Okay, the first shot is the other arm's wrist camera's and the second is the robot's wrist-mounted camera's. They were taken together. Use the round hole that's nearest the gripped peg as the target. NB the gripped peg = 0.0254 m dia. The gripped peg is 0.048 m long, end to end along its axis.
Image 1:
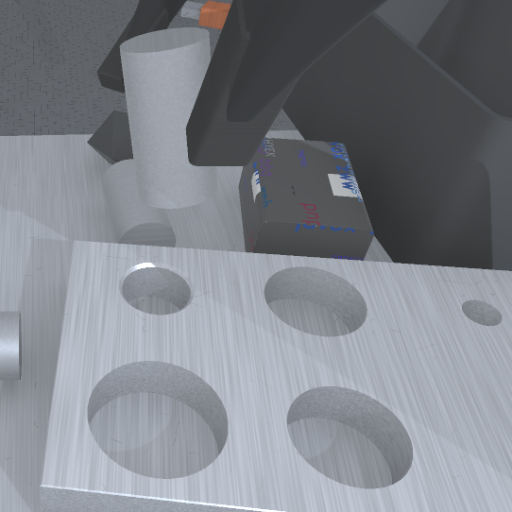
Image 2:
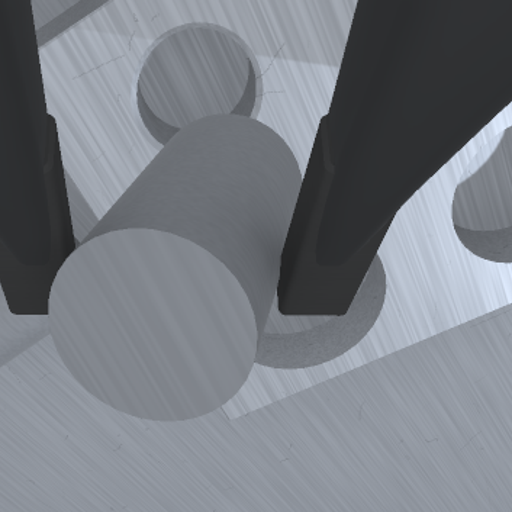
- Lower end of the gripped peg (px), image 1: (177, 190)
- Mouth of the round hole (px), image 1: (156, 287)
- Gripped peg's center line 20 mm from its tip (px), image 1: (172, 132)
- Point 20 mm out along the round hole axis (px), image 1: (162, 247)
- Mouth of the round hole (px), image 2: (196, 96)
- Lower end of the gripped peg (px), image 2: (225, 194)
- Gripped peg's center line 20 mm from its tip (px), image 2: (200, 240)
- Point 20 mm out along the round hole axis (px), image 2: (201, 128)
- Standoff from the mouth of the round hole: 47.2 mm
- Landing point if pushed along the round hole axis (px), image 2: (209, 104)
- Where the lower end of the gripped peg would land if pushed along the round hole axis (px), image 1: (161, 293)
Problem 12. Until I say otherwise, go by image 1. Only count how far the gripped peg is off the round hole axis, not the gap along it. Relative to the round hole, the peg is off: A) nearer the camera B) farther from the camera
A
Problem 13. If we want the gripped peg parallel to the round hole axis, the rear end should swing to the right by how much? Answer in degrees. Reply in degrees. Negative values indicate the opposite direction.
+13
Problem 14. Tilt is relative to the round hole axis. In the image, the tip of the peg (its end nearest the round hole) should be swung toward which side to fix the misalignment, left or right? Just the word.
left
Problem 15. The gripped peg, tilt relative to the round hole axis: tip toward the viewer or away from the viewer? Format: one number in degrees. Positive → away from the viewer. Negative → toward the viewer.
-9
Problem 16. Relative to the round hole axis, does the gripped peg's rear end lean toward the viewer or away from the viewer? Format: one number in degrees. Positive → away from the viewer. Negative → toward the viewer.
+9
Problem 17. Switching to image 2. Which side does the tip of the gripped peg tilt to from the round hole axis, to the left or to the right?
Right
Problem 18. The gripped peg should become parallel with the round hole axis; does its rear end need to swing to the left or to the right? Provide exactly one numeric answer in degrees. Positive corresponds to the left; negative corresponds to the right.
-14
